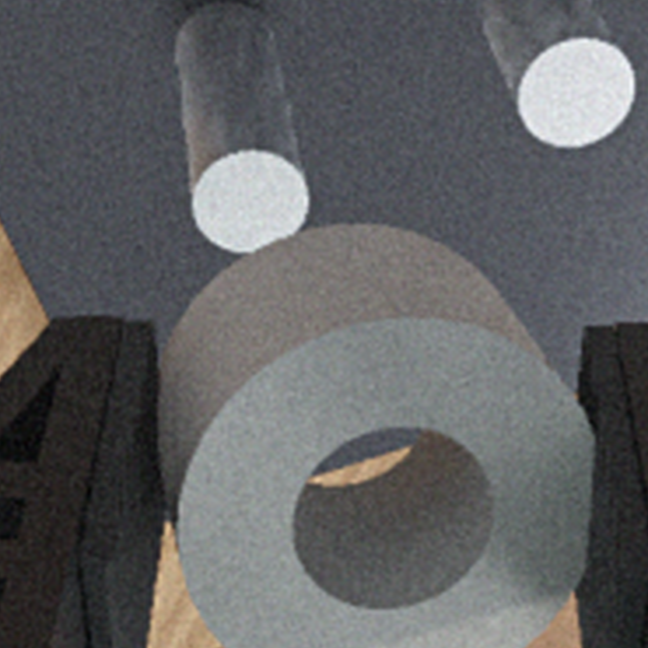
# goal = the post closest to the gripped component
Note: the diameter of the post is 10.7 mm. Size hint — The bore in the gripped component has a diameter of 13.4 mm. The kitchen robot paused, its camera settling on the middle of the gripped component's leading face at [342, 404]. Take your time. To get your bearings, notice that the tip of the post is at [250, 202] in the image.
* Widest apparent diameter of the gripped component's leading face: 380 px
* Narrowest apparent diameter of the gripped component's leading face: 339 px
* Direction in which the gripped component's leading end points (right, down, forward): [-0.17, -0.41, 0.90]
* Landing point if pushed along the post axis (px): [291, 157]
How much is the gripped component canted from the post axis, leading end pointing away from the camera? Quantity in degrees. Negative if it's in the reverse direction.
10
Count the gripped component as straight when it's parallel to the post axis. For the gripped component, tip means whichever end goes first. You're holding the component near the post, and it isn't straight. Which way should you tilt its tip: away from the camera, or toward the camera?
toward
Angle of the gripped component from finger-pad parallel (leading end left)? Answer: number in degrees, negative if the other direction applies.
11
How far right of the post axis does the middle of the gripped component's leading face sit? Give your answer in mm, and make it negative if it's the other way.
4
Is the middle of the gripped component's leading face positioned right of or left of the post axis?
Right
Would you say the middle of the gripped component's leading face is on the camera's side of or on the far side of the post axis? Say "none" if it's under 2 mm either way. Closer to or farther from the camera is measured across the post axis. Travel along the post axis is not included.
Camera's side
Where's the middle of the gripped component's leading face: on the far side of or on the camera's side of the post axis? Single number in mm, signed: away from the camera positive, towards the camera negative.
-4
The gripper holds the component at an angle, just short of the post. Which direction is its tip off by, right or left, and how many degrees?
Left, 5 degrees
